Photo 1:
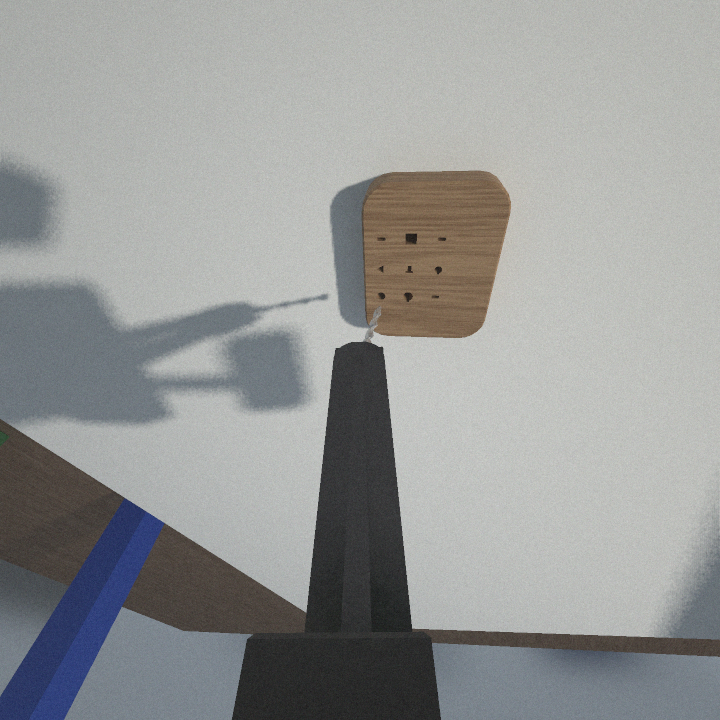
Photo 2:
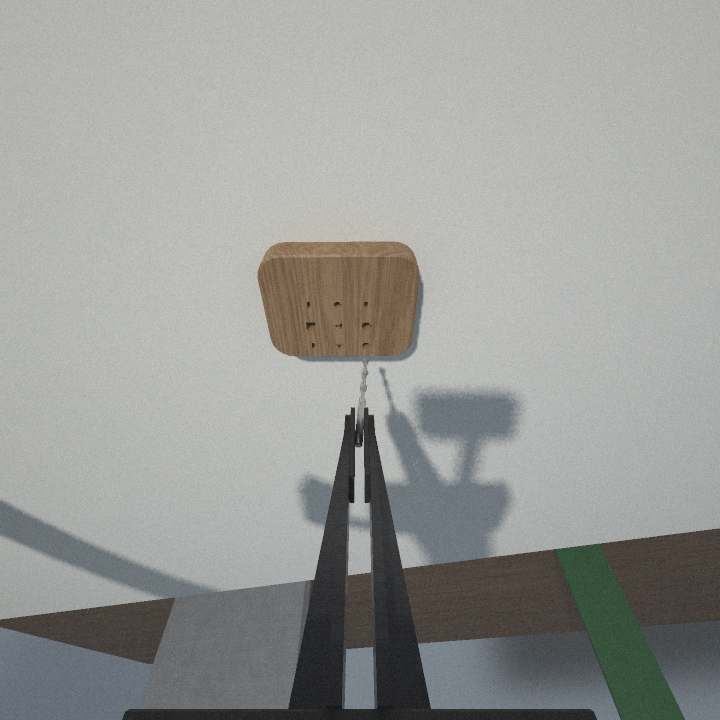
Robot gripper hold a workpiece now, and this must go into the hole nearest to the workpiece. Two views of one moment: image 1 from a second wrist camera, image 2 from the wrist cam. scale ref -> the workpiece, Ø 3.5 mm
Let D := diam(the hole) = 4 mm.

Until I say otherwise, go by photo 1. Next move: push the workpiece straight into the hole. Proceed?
No. Tilt the workpiece's rear end 7.1 deg right and 3.9 deg to the far side, pivoting on its leading end. Then guide it straight in.
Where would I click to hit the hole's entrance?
(381, 296)
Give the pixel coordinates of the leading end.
(379, 309)
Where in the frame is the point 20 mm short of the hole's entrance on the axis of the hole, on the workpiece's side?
(378, 320)
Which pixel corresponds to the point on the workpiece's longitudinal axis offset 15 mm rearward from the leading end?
(373, 325)
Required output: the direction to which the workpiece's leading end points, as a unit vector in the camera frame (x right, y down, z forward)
[0.22, -0.59, 0.77]
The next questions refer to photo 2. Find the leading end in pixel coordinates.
(366, 359)
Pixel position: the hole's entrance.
(365, 345)
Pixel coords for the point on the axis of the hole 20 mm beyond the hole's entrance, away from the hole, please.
(366, 371)
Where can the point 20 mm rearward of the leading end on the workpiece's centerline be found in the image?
(363, 390)
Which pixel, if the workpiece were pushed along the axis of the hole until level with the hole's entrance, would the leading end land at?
(365, 345)
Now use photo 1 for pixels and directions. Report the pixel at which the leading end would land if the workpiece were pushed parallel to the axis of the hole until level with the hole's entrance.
(380, 296)
